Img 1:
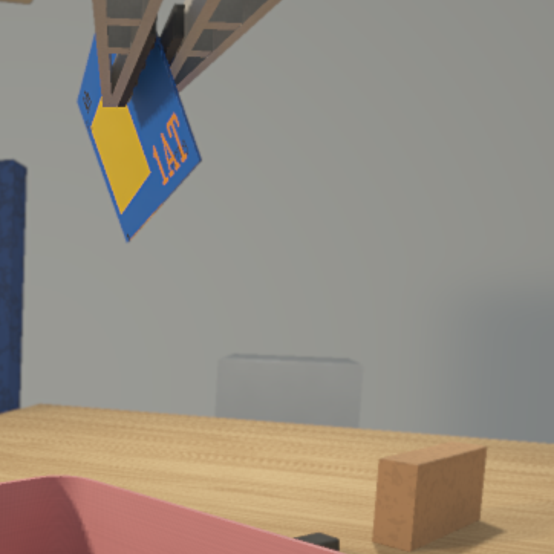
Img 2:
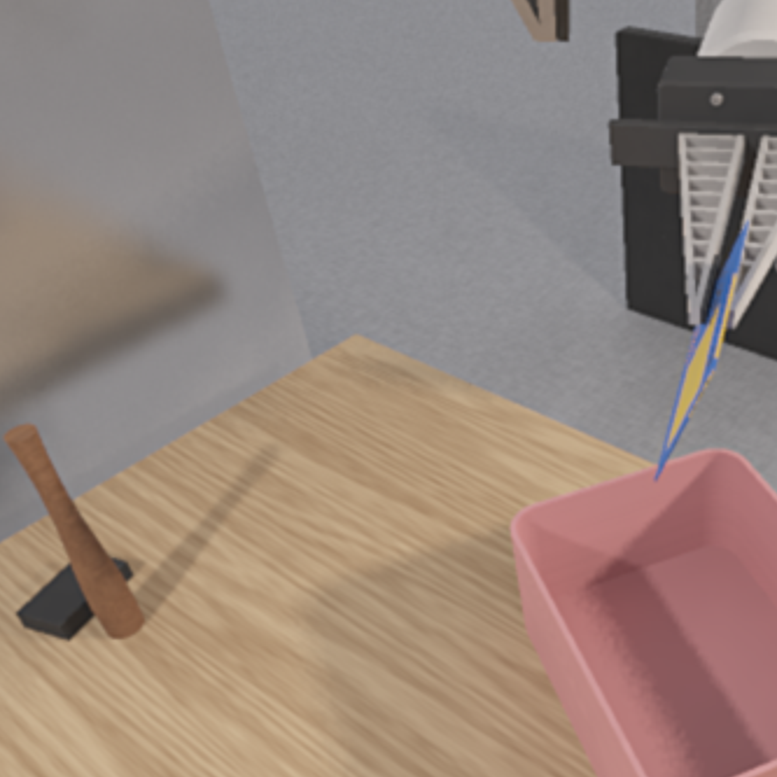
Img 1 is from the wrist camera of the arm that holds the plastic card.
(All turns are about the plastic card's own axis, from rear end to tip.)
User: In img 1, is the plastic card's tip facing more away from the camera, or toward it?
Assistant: Away
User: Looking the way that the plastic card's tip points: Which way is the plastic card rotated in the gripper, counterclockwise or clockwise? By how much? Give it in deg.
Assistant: 21° counterclockwise
